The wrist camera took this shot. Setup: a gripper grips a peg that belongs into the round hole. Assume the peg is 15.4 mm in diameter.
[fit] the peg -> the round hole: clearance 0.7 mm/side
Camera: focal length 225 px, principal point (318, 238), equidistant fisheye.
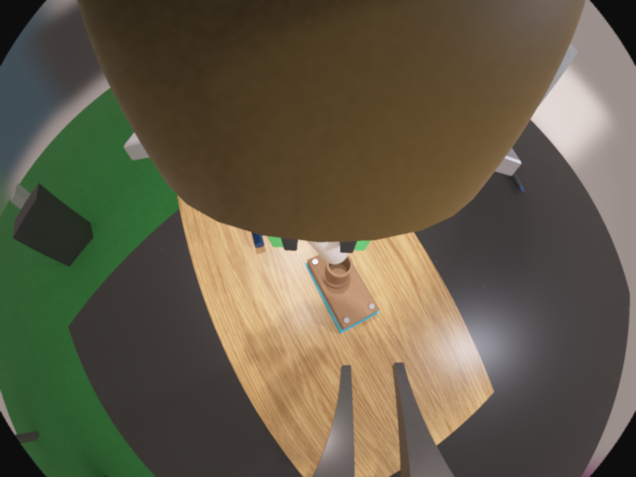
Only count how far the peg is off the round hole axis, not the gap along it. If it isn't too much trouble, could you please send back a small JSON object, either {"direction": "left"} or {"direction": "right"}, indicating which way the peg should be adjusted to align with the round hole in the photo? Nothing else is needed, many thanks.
{"direction": "right"}
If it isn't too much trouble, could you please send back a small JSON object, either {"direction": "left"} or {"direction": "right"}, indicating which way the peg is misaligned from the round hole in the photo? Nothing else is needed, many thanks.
{"direction": "left"}
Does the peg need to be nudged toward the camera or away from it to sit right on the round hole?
Away from it
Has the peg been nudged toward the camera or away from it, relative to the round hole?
Toward it
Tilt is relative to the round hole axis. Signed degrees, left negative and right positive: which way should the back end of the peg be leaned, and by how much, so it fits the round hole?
+12°
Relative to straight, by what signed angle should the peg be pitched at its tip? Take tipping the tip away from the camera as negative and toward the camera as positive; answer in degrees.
+13°
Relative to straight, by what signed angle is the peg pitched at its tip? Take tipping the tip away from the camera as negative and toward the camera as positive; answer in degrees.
-13°
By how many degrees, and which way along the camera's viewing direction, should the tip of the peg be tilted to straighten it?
13° toward the camera
